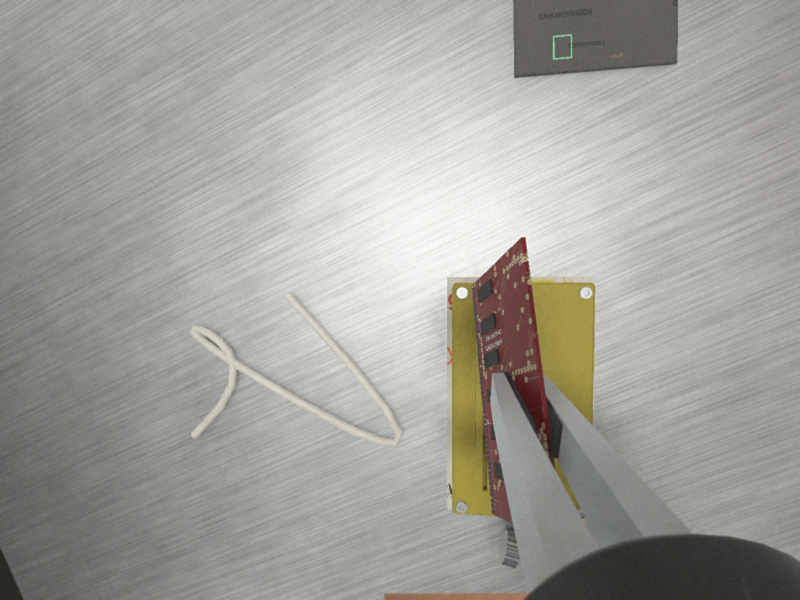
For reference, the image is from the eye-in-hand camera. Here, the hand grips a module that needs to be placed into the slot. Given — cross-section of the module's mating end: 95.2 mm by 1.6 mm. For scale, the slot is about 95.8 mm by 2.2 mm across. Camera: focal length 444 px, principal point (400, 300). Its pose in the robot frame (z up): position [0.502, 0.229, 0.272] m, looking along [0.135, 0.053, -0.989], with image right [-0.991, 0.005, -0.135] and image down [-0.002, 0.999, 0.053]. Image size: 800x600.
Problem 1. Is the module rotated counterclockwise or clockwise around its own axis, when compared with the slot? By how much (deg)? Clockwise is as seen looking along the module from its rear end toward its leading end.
Counterclockwise, 2°

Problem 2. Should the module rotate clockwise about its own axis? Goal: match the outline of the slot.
Yes

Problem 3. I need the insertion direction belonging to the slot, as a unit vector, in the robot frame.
[0.00, 0.00, -1.00]

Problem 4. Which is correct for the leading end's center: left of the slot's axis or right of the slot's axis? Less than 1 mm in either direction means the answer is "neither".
Left

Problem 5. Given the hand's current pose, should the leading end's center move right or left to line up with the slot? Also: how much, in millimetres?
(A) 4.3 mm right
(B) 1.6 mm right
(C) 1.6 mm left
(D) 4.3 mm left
A

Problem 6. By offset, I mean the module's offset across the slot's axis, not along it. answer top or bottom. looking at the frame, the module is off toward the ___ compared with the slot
top

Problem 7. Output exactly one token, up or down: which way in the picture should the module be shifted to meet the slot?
down

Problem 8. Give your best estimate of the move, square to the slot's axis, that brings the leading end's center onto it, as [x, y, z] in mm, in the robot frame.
[-4.2, 20.8, 0.0]

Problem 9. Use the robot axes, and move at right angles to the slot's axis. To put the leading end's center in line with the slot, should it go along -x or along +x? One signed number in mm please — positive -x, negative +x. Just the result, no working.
+4.2

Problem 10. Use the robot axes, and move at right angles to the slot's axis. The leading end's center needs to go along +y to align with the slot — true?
Yes

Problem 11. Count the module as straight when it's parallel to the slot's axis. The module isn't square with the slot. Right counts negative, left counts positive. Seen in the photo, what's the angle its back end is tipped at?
-16°

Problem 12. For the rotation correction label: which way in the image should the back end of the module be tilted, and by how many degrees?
Left, 16°

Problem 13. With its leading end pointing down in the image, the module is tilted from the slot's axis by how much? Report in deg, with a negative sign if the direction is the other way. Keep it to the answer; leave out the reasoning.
+19
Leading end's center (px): (482, 391)
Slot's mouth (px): (485, 405)
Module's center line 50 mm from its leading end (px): (534, 379)
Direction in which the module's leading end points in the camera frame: [-0.16, 0.27, 0.95]
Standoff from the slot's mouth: 52.0 mm
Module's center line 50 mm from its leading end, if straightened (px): (490, 432)
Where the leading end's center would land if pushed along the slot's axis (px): (477, 367)
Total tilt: 25°
